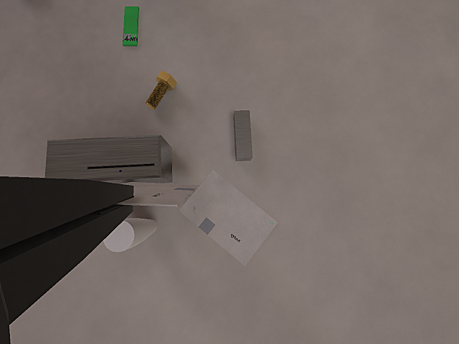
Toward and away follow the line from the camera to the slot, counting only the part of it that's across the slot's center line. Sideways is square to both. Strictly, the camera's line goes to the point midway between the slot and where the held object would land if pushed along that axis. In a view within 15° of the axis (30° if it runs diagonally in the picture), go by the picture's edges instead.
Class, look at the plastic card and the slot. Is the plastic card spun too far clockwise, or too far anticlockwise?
clockwise
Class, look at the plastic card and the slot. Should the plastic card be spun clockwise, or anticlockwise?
anticlockwise
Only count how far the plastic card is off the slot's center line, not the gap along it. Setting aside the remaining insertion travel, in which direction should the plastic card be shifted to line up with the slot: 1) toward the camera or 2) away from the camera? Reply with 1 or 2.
2
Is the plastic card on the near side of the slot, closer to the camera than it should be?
Yes
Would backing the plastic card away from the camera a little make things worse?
No
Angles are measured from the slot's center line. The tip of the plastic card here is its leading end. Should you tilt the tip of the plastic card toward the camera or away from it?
toward
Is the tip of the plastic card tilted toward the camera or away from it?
away
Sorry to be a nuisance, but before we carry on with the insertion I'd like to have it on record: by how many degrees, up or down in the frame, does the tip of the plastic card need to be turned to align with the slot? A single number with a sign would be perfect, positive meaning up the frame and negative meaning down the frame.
-10°
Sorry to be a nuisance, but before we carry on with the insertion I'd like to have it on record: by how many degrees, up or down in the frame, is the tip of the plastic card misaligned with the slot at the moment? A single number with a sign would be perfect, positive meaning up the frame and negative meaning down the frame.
+10°
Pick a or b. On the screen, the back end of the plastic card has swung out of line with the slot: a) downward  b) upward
a
